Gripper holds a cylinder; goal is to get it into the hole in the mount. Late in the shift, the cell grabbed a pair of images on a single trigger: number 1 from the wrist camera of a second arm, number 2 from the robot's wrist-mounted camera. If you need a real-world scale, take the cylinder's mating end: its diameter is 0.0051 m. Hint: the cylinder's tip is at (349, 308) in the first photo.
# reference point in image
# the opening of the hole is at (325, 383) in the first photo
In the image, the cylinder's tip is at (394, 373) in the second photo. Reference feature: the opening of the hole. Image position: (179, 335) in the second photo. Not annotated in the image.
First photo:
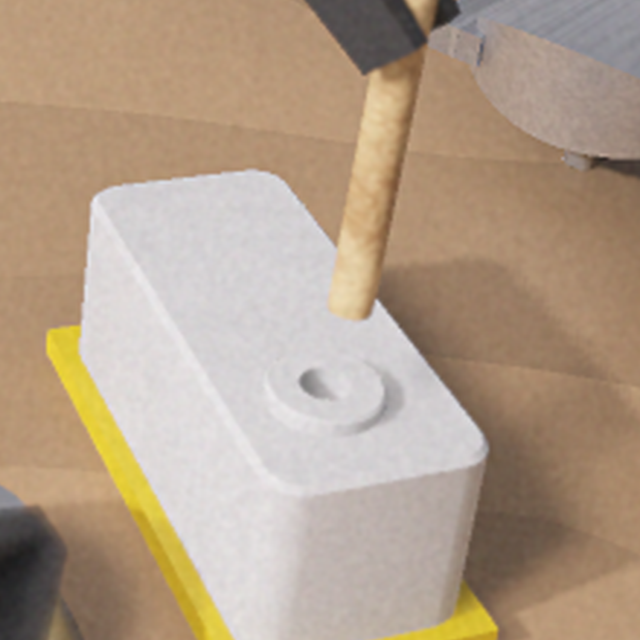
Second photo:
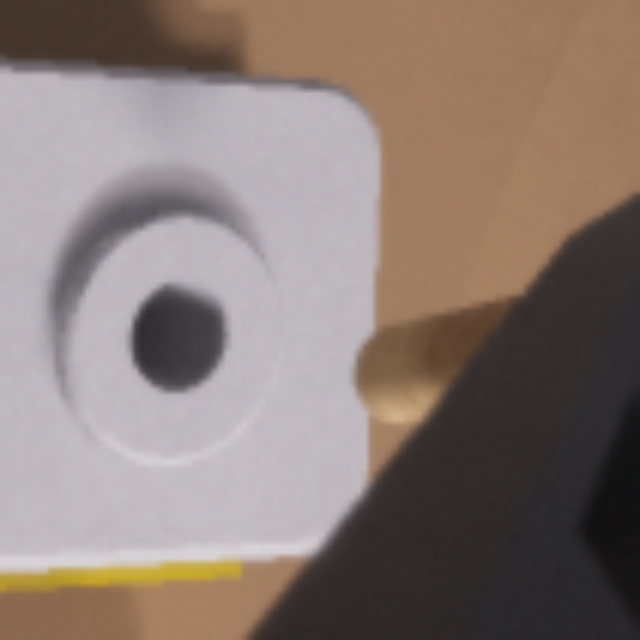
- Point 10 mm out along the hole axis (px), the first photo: (337, 312)
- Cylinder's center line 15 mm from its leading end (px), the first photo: (374, 186)
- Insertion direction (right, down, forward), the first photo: [-0.10, 0.88, 0.47]
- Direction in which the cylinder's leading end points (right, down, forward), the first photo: [-0.14, 0.90, 0.40]
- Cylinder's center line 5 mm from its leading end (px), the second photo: (432, 365)
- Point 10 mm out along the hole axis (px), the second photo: (247, 330)
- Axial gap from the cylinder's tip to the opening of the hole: 16 mm
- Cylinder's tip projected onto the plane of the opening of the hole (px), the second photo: (278, 377)
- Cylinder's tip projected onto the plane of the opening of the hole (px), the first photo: (331, 422)
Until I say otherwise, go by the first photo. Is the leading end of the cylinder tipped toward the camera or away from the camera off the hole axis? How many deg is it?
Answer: 4.2 degrees toward
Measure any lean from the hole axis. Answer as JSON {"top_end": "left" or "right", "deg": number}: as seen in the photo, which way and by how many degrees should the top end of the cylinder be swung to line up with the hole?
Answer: {"top_end": "left", "deg": 1.8}
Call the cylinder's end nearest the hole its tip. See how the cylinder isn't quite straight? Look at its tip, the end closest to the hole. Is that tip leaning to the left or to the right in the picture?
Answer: Left
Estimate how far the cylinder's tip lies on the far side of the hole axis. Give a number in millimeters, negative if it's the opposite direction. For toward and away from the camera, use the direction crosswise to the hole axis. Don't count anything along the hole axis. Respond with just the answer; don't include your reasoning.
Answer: -7
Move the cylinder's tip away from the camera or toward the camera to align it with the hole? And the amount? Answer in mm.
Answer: 7 mm away
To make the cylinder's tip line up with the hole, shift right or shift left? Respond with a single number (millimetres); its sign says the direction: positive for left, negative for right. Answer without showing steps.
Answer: 1
